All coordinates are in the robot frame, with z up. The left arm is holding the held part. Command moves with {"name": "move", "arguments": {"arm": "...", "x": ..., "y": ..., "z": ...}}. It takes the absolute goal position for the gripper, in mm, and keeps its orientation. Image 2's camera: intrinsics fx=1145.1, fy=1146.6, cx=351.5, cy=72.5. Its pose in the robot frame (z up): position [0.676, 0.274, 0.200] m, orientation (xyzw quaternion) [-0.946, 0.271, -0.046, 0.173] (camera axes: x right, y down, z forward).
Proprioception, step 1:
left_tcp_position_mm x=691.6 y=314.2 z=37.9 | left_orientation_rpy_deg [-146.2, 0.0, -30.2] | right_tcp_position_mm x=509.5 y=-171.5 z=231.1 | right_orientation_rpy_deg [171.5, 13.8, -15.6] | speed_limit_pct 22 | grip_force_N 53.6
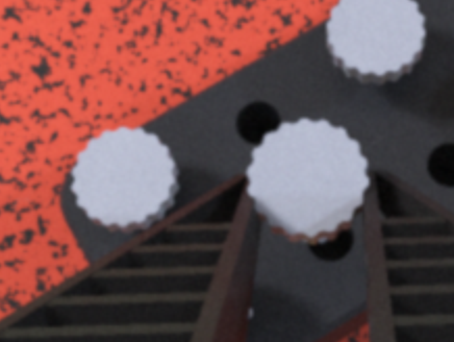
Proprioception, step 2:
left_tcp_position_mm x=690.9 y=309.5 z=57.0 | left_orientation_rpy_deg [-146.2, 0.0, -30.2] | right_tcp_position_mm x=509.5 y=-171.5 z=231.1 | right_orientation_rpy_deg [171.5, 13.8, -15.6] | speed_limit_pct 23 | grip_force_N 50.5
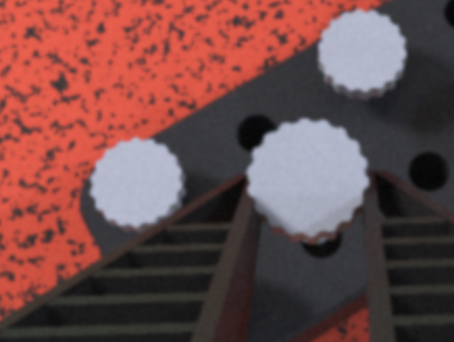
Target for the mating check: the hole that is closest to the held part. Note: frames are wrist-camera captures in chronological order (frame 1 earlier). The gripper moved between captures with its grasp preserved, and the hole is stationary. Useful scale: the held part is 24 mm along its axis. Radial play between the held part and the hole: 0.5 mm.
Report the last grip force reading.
50.5 N
